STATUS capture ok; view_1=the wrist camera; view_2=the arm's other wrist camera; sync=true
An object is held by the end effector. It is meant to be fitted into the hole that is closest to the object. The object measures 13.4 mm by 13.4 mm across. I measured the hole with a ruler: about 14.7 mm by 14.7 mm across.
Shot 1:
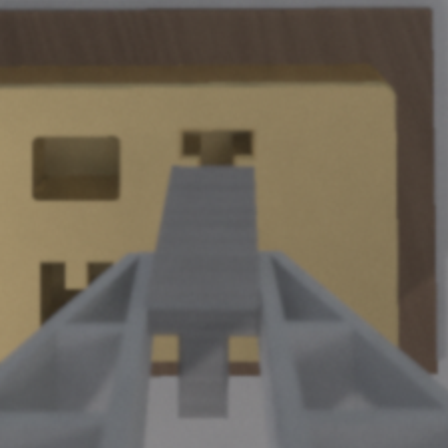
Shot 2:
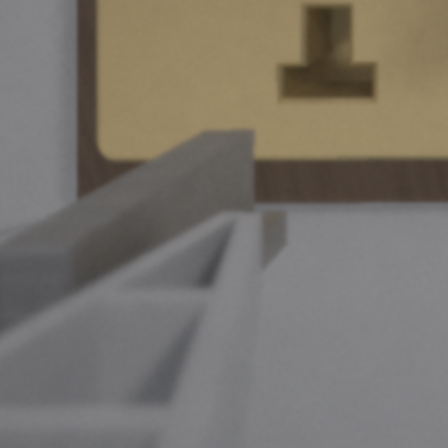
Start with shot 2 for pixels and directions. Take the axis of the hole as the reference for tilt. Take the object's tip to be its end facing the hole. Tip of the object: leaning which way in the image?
Left
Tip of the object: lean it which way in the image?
Right
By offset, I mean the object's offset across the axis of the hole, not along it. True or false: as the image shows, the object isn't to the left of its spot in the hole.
True
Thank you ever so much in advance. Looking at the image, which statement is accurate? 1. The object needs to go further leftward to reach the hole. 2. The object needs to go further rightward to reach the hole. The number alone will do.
1
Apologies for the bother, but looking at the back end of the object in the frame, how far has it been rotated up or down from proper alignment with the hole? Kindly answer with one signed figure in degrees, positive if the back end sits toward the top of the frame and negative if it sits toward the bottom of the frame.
+2°
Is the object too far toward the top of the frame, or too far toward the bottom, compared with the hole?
Too far toward the bottom
